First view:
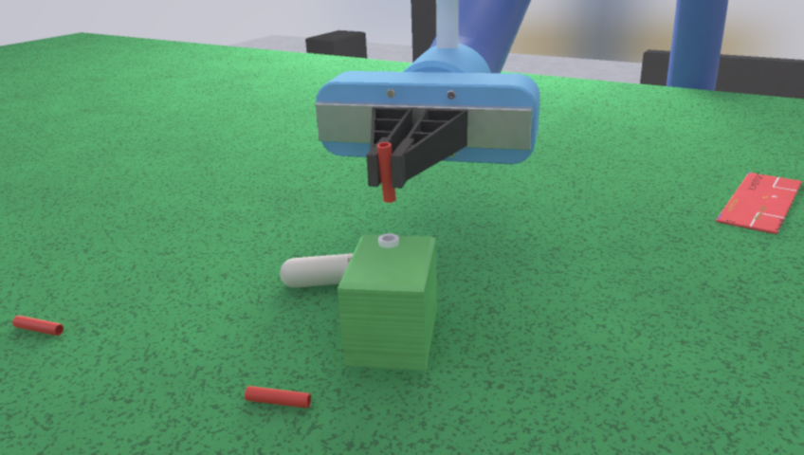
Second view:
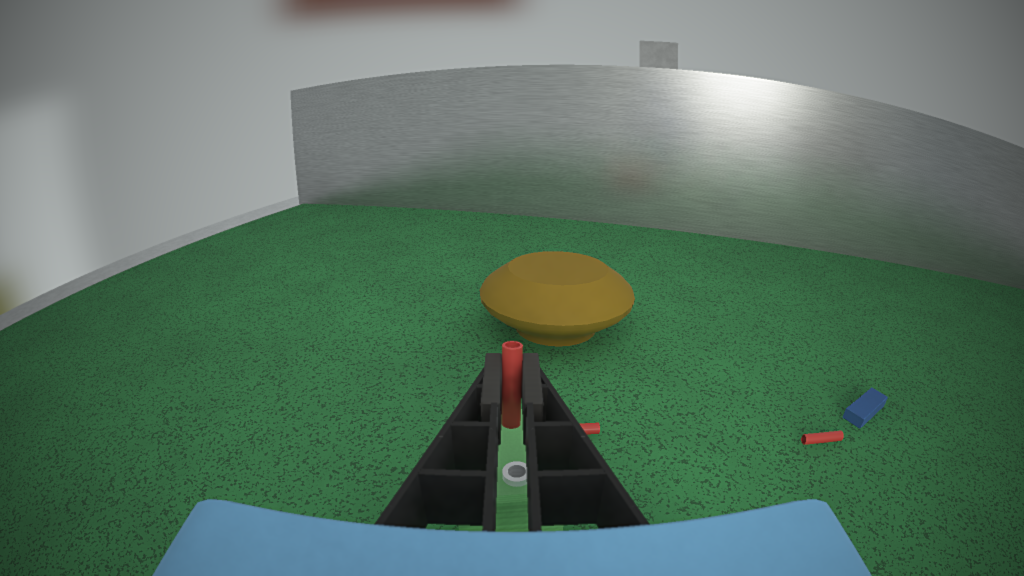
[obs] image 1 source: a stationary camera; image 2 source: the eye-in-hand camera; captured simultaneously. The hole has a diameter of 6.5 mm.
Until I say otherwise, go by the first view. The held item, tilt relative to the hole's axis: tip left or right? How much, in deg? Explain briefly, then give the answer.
Tip at (389, 199)
20 mm back along its center line: (385, 161)
If it were straight, that would be at (387, 159)
The difference has a component of 2.1 px left
At about 2.17 px/mm, that's 2.1 / 2.17 = 1.0 mm
Its rear end leans asin(1.0 / 20) = 3° that way, so its tip points right
=> 3° right
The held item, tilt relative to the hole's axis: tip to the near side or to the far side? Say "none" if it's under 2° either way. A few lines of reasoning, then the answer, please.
If it were straight, the held item would be seen about 67° from end-on
It's seen about 61° from end-on
Its rear end leans 67 - 61 = 6° to the near side, so its tip points to the far side
=> Far side
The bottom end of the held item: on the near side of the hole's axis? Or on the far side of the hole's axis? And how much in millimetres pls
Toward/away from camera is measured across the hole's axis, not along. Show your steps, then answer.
The first view: tip at (389, 199), hole at (388, 238)
The second view: tip at (511, 423), hole at (516, 471)
Let g be the gap along the axis, d the offset away from the first view's camera, and s the offset to the right in the first view
s ≈ 1.5 mm
In the first view it looks 18.2 mm out along the axis: 0.9 g + 0.44 d = 18.2
In the second view it looks 15.8 mm out along the axis: 0.7 g - 0.68 d - 0.21 s = 15.8
Solving: g = 21.2 mm, d = -1.9 mm
=> 1.9 mm to the near side
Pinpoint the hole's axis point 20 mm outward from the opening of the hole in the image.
(386, 200)
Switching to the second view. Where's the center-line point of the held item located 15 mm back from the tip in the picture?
(511, 383)
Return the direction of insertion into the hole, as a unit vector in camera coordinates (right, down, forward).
[0.00, 0.93, 0.38]
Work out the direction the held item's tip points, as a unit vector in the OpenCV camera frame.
[-0.02, 0.96, 0.27]
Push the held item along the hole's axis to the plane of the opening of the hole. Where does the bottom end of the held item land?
(511, 468)
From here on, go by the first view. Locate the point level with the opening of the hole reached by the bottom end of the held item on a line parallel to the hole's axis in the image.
(391, 239)
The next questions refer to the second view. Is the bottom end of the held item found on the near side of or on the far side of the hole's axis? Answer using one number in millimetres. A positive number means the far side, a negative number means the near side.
1.3
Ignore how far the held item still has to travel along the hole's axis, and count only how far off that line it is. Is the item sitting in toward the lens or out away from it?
out
